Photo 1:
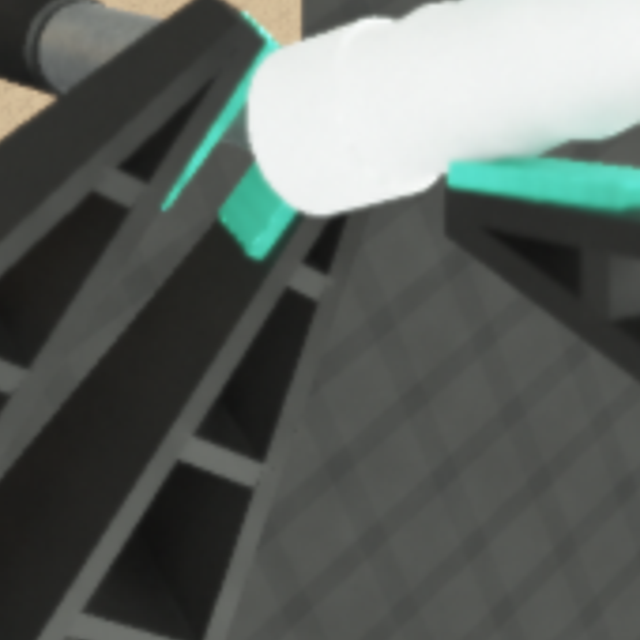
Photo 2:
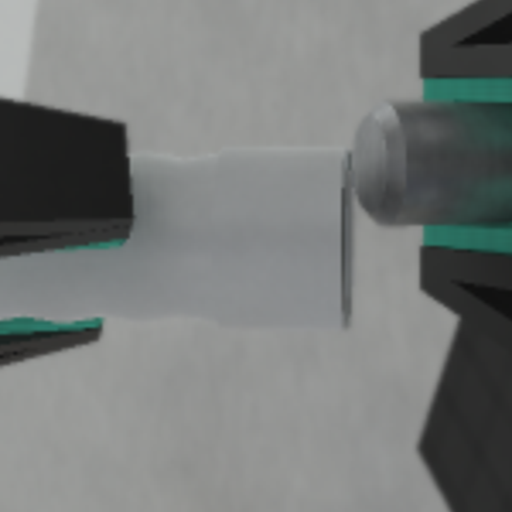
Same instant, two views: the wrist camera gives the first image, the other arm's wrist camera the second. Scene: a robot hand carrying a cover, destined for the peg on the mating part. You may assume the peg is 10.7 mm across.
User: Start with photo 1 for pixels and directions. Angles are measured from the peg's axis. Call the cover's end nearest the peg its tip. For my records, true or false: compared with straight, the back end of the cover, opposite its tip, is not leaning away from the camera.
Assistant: False
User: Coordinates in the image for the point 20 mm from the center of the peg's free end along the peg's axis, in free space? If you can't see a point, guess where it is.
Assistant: (494, 157)
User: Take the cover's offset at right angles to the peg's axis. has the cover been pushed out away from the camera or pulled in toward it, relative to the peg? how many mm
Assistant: pulled in toward the camera, 6.4 mm
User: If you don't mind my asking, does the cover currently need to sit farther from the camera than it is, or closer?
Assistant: farther
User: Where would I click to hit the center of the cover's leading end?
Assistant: (307, 129)
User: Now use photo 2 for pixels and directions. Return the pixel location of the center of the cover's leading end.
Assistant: (349, 238)
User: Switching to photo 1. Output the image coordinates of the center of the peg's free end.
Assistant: (347, 118)
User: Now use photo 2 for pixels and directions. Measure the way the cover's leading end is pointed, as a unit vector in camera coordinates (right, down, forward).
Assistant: [1.00, 0.00, -0.02]
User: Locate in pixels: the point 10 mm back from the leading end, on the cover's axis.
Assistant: (227, 237)
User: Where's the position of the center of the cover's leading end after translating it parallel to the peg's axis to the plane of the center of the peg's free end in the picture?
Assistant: (383, 237)
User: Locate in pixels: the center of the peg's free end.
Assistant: (369, 164)
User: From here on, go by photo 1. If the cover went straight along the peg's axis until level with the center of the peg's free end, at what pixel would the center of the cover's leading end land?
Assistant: (287, 124)
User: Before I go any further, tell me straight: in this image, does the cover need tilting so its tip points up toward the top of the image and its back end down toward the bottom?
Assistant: Yes
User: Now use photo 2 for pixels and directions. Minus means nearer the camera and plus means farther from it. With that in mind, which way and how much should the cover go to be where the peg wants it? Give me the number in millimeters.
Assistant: +2.8 mm
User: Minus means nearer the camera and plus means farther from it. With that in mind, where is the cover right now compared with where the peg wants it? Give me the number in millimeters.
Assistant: -2.8 mm
